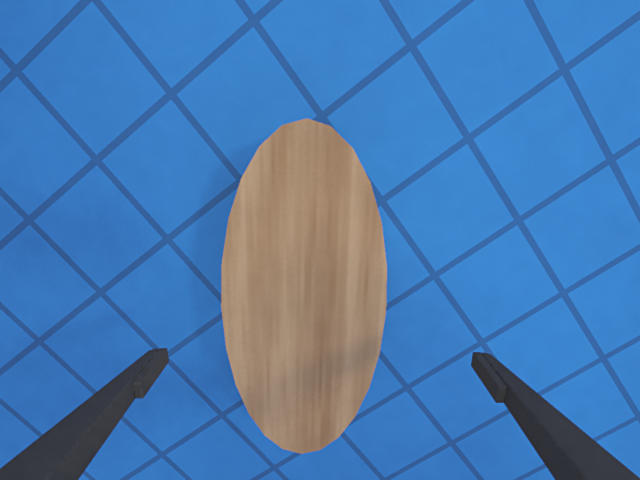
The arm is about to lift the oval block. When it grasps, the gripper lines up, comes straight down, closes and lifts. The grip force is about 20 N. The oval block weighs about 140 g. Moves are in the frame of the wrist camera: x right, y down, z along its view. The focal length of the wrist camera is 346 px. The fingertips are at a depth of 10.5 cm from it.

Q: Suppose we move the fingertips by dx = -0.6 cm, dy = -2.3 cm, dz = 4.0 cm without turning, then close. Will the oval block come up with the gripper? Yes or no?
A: Yes

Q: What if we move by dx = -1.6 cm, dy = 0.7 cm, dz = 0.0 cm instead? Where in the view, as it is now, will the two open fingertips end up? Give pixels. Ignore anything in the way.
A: (117, 377) and (419, 381)

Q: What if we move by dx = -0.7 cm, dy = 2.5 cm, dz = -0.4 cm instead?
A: (137, 443) and (453, 447)
